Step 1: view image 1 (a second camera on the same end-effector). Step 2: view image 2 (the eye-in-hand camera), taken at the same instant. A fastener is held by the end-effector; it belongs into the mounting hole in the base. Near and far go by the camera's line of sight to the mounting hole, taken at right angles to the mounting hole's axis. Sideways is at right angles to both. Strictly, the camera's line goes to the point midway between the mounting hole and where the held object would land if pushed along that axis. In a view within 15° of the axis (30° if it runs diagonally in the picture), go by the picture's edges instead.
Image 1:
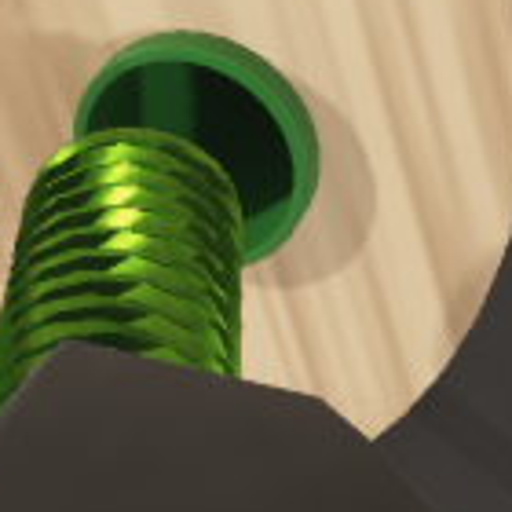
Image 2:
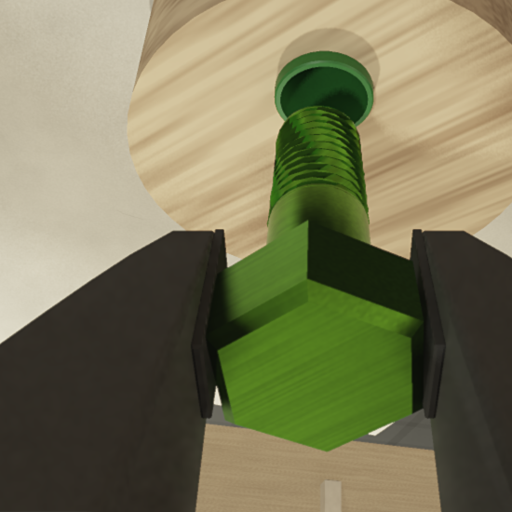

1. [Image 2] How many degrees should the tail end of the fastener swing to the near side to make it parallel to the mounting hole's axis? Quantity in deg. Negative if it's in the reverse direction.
-18

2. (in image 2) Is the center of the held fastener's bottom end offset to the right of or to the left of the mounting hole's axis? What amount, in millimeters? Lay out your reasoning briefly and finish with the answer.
Tip at (318, 142), mounting hole at (324, 101)
Gap along the axis ≈ 13.6 mm
Pushed straight in, it lands at (318, 102)
Its miss has a component of 5.3 px left
Scale that way ≈ 4.11 px/mm
Offset = 5.3 / 4.11 = 1.3 mm
Answer: 1.3 mm left

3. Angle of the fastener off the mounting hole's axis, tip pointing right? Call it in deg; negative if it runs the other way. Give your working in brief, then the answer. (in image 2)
Tip at (318, 142)
50 mm back along its center line: (318, 274)
If it were straight, that would be at (317, 330)
The difference has a component of 1.2 px right
At about 5.44 px/mm, that's 1.2 / 5.44 = 0.2 mm
Its tail end leans asin(0.2 / 50) = 0° that way
Answer: 0
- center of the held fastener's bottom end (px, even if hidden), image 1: (134, 217)
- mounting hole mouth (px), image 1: (187, 163)
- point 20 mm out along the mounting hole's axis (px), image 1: (107, 266)
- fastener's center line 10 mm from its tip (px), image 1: (126, 285)
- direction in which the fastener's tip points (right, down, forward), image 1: [0.00, -0.58, 0.81]
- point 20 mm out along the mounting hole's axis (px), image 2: (324, 162)
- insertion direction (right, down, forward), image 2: [0.00, -0.81, 0.58]
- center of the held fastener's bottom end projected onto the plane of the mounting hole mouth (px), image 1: (187, 150)

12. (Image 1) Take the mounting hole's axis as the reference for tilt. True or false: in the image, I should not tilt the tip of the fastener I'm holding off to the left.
True

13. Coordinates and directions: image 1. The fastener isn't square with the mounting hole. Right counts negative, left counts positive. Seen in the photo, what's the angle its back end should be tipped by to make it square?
17°
